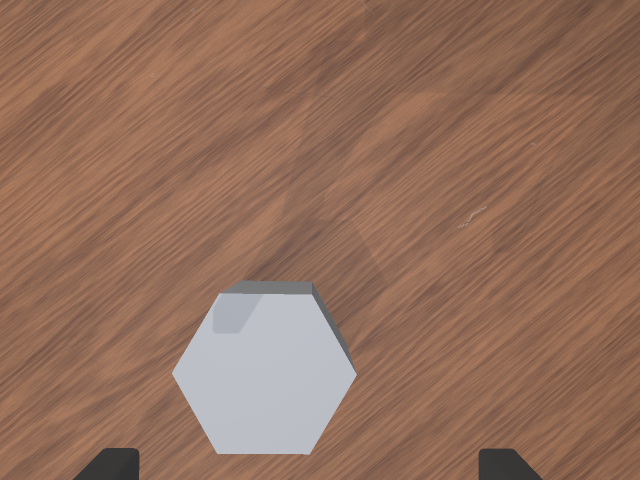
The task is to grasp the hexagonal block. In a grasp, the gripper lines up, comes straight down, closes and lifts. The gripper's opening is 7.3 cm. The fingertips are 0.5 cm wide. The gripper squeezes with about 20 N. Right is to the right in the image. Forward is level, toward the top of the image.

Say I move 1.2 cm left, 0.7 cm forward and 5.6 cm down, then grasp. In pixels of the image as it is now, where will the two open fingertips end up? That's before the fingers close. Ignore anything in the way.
(167, 360) and (380, 361)

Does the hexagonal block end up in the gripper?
Yes
